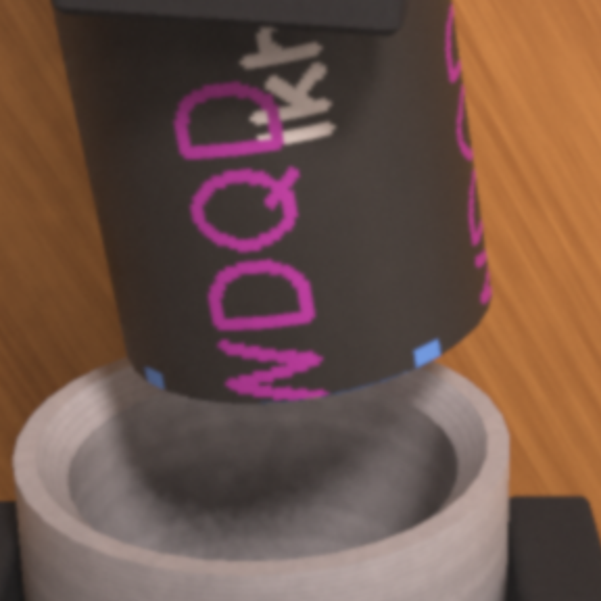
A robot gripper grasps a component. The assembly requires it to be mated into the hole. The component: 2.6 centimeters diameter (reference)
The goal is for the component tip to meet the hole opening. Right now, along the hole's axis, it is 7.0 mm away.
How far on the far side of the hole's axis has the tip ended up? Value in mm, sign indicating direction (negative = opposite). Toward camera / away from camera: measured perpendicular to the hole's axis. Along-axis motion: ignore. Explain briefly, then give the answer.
Tip at (309, 318), hole at (263, 436)
Gap along the axis ≈ 7.0 mm
Pushed straight in, it lands at (311, 407)
Its miss has a component of 27.5 px away from the camera
Scale that way ≈ 6.71 px/mm
Offset = 27.5 / 6.71 = 4.1 mm
=> 4.1
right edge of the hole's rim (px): (457, 430)
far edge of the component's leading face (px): (305, 250)
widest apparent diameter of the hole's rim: 392 px
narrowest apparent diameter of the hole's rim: 190 px
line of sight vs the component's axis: 66°
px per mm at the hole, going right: 14.4
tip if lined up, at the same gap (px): (260, 344)
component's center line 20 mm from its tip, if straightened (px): (304, 44)
